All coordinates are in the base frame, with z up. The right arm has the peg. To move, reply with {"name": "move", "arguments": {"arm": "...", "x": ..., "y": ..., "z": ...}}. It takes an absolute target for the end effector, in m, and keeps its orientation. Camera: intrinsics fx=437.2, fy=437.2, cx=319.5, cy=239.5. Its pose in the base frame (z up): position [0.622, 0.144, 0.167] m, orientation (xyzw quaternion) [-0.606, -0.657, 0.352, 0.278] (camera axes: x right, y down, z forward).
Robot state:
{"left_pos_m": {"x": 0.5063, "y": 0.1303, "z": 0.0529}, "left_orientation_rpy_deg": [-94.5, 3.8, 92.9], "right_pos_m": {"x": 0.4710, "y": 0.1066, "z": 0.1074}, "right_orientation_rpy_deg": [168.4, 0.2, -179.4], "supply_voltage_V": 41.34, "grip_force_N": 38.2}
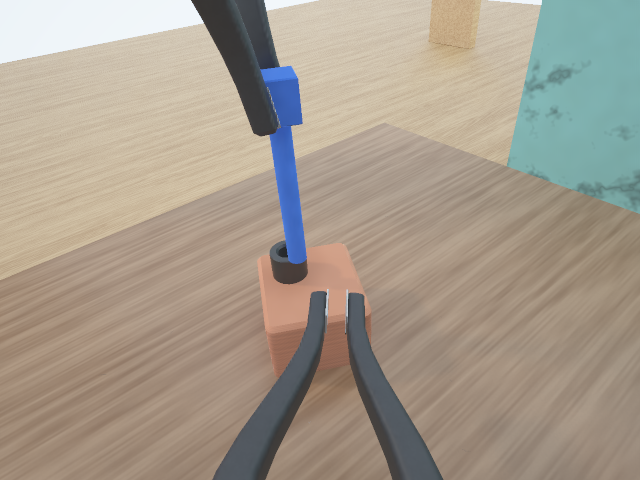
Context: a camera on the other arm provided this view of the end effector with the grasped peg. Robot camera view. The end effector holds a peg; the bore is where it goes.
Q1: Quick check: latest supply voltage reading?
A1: 41.34 V
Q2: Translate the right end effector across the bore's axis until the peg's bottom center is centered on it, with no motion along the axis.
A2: {"name": "move", "arguments": {"arm": "right", "x": 0.4654, "y": 0.1009, "z": 0.1074}}
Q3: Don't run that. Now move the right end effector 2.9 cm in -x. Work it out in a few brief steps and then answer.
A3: Now at {"x": 0.4710, "y": 0.1066, "z": 0.1074}
Move by {"x": -0.0290, "y": 0.0000, "z": 0.0000}
x: 0.4710 - 0.0290 = 0.4420
y: 0.1066 + 0.0000 = 0.1066
z: 0.1074 + 0.0000 = 0.1074
Answer: {"name": "move", "arguments": {"arm": "right", "x": 0.4420, "y": 0.1066, "z": 0.1074}}
